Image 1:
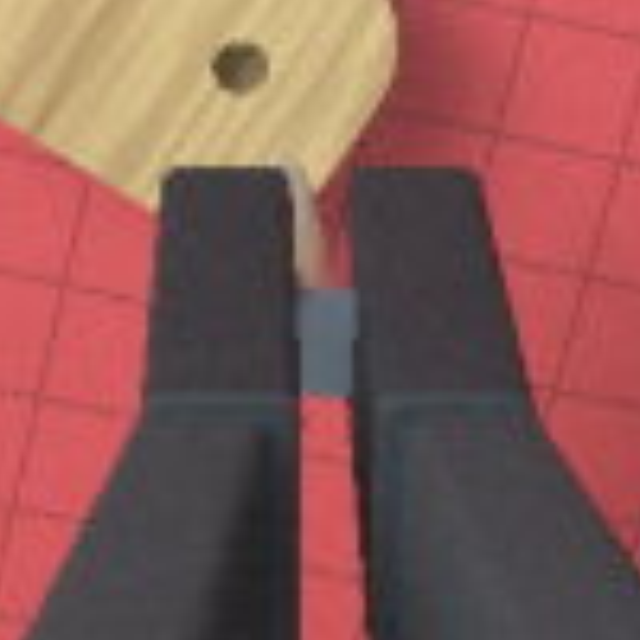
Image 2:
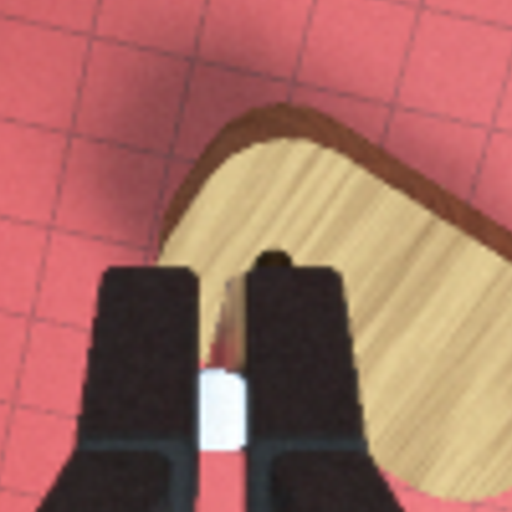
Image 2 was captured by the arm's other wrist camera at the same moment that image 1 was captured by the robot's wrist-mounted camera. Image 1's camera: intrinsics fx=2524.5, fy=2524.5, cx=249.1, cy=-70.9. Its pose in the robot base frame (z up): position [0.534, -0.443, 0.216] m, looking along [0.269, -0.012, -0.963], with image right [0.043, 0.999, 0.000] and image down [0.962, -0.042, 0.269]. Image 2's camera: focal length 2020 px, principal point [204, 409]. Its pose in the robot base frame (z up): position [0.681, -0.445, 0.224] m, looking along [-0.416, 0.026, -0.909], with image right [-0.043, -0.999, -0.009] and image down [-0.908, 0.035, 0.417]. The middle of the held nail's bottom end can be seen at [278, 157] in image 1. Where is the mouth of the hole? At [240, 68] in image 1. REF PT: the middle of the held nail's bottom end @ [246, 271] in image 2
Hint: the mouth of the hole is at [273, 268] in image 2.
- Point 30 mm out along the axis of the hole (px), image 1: [239, 200]
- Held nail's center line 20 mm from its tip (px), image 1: [306, 254]
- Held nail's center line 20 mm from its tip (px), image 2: [230, 345]
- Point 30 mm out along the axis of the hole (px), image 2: [279, 378]
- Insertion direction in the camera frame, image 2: [0.01, -0.42, 0.91]
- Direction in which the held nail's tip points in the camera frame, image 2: [0.10, -0.42, 0.90]
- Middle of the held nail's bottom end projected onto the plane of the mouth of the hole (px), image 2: [245, 236]
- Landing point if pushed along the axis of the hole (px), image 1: [277, 111]

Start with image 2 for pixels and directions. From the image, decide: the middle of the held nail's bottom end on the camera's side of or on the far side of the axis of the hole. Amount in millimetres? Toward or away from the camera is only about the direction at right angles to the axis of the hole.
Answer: 4.0 mm to the camera's side

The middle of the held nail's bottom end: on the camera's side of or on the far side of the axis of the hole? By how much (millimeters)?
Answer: 4.0 mm to the camera's side

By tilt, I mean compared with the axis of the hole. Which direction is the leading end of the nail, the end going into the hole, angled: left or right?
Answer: right
